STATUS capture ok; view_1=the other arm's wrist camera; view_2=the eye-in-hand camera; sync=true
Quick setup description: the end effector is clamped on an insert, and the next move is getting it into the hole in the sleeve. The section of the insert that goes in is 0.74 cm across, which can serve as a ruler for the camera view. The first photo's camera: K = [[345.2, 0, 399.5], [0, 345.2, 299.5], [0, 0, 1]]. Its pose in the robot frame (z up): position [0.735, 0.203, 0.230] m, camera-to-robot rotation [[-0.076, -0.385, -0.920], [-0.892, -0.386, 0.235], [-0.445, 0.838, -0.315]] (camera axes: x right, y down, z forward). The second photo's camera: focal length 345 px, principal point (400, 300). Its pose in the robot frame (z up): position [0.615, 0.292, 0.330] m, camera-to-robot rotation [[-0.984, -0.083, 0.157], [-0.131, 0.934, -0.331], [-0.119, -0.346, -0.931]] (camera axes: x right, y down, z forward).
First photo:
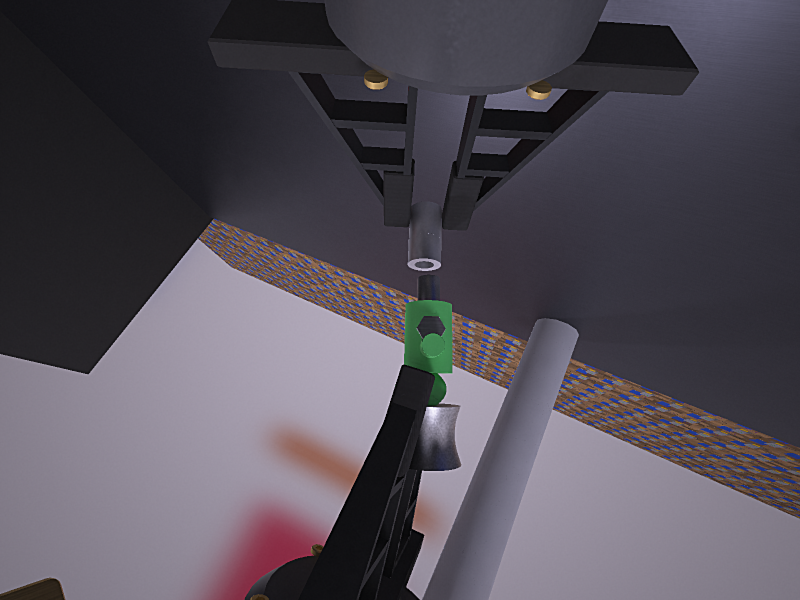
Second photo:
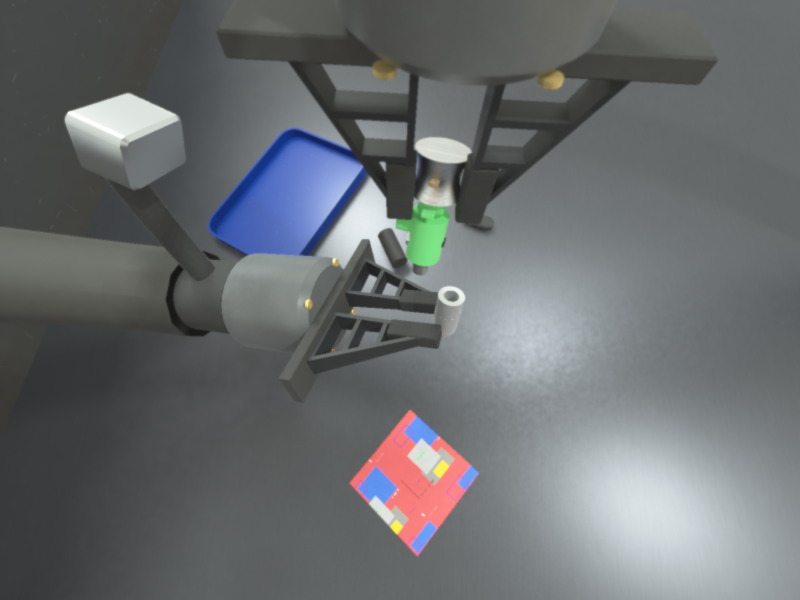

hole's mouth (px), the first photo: (424, 264)
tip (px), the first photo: (428, 277)
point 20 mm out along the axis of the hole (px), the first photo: (422, 314)
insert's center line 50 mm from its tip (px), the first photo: (427, 438)
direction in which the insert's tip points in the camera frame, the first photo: [0.03, -0.97, 0.23]
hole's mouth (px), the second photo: (451, 295)
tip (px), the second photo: (419, 270)
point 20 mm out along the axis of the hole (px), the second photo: (459, 265)
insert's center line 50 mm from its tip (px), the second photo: (440, 168)
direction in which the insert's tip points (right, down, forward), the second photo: [-0.11, 0.68, 0.73]
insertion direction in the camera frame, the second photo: [-0.06, 0.67, 0.74]
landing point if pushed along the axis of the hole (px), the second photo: (417, 287)
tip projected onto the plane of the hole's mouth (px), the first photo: (429, 246)
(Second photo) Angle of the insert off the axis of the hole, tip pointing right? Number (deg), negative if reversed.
-3
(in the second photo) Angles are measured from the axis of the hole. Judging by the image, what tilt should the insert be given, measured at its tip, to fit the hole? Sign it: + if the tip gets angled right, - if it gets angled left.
3°
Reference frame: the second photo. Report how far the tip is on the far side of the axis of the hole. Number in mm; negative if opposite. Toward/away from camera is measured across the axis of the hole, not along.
2
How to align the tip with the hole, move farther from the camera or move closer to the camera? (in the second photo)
closer
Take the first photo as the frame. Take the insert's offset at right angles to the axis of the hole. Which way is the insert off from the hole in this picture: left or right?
right
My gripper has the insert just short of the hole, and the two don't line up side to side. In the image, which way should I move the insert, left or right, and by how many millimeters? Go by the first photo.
Left, 2 mm
